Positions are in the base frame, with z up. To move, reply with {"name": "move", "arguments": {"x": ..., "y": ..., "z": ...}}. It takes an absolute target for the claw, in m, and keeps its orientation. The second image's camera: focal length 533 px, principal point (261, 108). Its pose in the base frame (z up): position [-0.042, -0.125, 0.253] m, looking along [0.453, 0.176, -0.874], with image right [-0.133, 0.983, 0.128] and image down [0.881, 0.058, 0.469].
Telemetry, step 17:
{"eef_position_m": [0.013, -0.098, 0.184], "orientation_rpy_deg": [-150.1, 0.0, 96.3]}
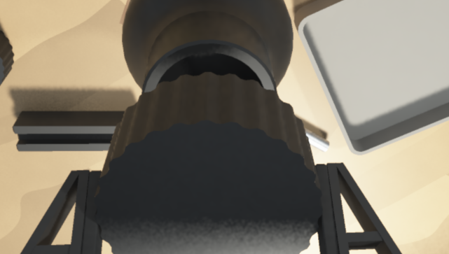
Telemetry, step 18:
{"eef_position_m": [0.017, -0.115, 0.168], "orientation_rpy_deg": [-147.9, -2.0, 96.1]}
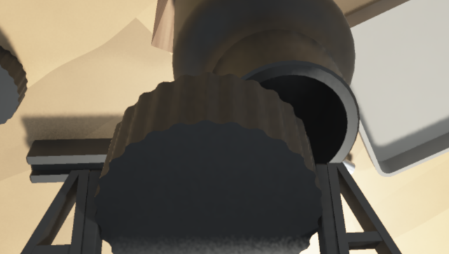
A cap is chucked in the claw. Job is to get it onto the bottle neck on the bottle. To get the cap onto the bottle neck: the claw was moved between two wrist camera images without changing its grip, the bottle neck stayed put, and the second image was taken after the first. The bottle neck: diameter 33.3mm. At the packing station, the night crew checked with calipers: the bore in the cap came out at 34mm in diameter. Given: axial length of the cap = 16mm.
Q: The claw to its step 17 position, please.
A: {"name": "move", "arguments": {"x": 0.013, "y": -0.098, "z": 0.184}}
